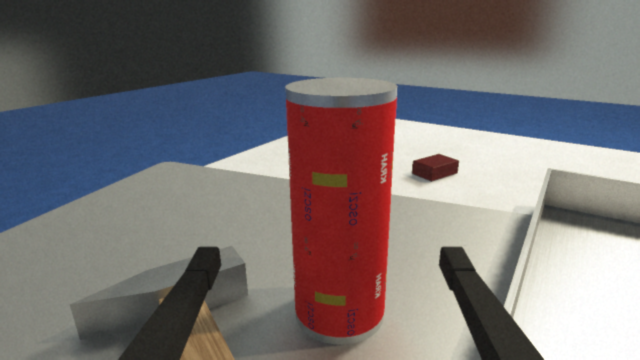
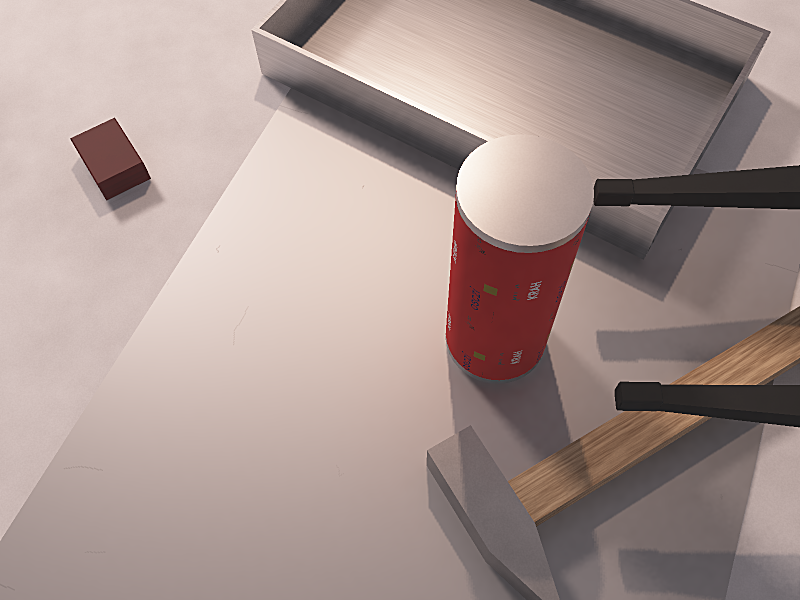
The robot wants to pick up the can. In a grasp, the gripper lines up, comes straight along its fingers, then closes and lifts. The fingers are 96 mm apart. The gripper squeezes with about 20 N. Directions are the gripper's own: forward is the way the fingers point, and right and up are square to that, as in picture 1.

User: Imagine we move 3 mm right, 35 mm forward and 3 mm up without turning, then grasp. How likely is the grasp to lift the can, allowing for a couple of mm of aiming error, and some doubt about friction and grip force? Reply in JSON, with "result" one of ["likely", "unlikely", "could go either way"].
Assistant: {"result": "could go either way"}
